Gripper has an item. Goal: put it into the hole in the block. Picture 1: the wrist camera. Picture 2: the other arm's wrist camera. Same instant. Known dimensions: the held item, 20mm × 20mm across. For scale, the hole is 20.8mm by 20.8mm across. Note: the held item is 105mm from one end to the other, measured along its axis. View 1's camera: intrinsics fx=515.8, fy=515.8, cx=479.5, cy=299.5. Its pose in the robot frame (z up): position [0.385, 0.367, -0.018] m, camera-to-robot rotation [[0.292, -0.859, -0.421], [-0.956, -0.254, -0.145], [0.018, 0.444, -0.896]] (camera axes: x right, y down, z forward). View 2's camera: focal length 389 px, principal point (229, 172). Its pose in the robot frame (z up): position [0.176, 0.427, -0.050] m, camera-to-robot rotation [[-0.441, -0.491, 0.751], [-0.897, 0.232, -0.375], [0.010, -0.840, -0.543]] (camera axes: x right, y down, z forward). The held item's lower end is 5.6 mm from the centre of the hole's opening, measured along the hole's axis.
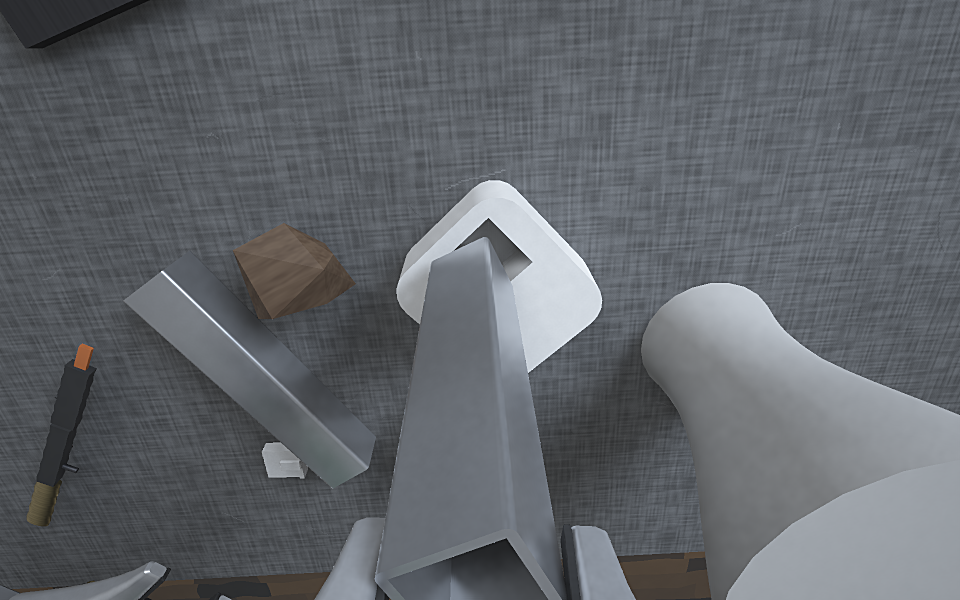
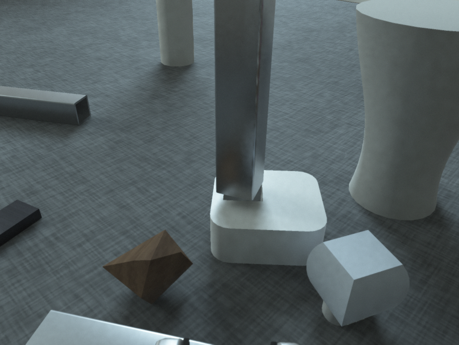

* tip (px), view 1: (472, 275)
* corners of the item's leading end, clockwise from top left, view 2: (229, 172), (263, 180), (252, 201), (215, 192)
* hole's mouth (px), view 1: (487, 261)
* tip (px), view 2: (240, 186)
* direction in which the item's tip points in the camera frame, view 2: [-0.01, 0.84, 0.54]
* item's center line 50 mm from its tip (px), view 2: (242, 95)
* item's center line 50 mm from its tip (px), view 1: (473, 364)
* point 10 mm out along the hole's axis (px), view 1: (488, 274)
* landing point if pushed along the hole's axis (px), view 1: (472, 268)
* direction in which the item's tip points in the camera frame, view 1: [-0.02, -0.44, 0.90]
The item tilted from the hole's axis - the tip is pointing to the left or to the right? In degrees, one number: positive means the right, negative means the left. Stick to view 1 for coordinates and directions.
0.0
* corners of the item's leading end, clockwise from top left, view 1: (428, 262), (487, 235), (514, 288), (458, 313)
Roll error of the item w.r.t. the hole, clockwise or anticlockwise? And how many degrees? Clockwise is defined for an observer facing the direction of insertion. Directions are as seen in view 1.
clockwise, 18.2 degrees
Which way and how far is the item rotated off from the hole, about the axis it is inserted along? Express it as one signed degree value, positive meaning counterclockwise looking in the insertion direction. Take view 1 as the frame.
-18.2°
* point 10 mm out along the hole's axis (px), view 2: (243, 173)
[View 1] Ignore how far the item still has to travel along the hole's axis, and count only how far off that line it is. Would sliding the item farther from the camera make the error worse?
Yes
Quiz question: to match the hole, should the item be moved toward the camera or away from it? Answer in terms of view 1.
Toward it
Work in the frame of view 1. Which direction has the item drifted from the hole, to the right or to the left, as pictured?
It has drifted to the left.
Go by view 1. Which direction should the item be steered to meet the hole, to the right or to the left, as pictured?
It should be steered to the right.
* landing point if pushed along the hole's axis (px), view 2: (239, 194)
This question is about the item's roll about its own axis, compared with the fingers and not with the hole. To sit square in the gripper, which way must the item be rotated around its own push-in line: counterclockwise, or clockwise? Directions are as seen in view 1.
It must be rotated clockwise, by 27.4 degrees.
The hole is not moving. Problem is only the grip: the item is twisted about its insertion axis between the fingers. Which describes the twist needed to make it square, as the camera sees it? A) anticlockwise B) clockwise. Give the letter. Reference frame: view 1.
B
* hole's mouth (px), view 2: (243, 189)
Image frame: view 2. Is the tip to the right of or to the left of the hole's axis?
left
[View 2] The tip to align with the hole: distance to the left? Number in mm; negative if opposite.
-1.7
